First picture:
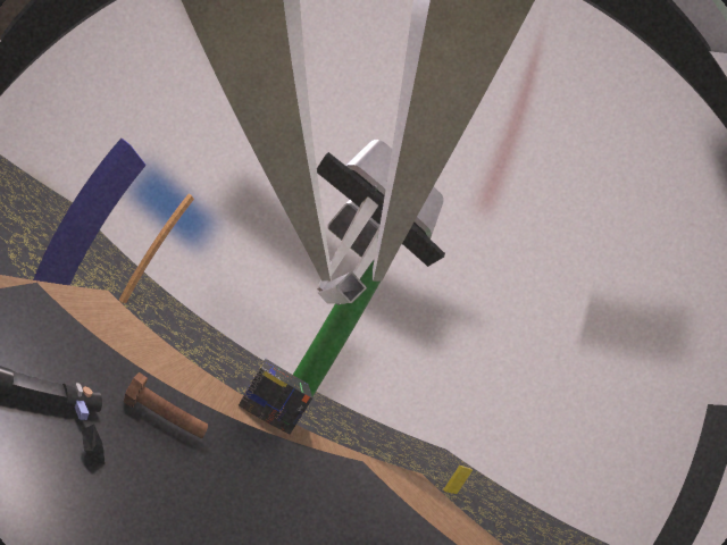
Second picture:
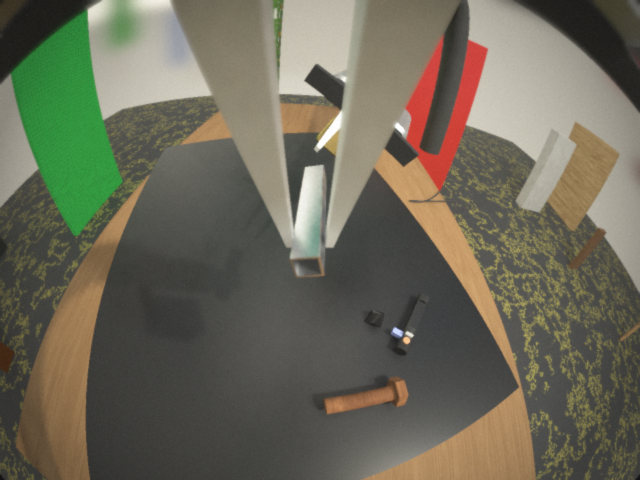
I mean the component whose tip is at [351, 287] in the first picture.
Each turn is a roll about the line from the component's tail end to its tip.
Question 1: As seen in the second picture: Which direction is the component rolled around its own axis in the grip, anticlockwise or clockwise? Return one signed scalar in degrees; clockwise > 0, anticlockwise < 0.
-11
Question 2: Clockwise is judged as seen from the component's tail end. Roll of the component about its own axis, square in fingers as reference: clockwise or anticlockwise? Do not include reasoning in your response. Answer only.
anticlockwise
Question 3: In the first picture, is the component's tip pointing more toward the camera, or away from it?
toward
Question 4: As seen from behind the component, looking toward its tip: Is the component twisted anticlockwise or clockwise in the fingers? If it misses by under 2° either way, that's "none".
anticlockwise
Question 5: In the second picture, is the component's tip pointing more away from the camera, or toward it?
away
